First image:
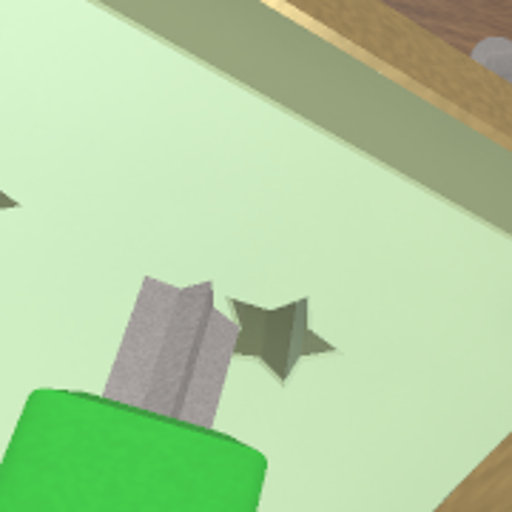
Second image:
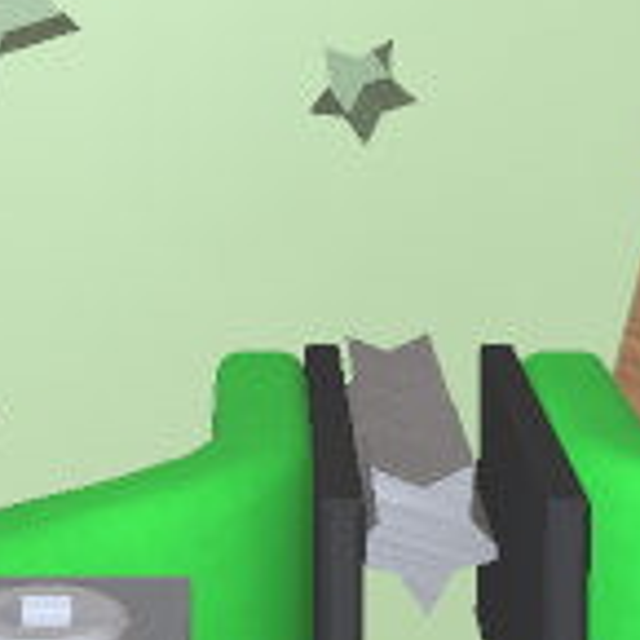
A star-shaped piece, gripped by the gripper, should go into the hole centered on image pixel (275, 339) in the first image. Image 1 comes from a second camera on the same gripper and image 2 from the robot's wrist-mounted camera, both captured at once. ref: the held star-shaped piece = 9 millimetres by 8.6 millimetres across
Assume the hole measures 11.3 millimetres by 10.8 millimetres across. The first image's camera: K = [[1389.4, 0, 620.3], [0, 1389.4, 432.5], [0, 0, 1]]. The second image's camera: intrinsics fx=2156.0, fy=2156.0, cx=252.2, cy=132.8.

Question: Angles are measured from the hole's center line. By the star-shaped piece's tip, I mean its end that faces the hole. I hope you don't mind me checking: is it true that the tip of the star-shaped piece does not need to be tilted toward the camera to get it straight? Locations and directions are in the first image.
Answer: Yes

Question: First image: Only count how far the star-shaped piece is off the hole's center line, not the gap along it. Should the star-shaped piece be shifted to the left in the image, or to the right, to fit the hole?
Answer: It should be shifted to the right.

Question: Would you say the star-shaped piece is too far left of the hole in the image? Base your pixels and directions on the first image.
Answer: Yes

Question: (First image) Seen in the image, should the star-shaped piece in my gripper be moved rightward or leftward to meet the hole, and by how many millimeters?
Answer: Rightward, 8.3 mm

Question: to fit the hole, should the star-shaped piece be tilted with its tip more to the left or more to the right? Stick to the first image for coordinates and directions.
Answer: left

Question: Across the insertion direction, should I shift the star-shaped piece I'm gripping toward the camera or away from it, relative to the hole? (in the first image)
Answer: I should shift it away from the camera.
